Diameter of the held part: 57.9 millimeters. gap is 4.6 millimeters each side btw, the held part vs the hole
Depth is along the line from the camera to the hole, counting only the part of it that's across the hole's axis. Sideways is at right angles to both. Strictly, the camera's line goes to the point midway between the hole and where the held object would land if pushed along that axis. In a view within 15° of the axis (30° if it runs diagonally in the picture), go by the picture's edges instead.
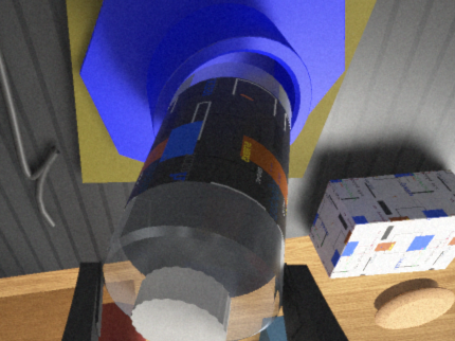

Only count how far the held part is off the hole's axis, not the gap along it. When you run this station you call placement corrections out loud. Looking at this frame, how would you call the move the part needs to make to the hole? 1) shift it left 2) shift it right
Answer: 2
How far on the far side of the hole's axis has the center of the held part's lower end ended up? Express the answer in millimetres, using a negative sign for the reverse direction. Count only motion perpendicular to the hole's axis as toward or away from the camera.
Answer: -9.8
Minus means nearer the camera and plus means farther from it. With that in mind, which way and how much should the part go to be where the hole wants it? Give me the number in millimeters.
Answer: +9.8 mm
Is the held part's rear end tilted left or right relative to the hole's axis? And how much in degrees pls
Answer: left, 17°
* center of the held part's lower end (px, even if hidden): (227, 120)
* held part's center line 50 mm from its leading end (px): (212, 183)
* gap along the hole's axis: 14.5 mm
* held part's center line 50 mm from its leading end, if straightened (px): (253, 186)
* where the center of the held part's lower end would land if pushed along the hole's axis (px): (221, 105)
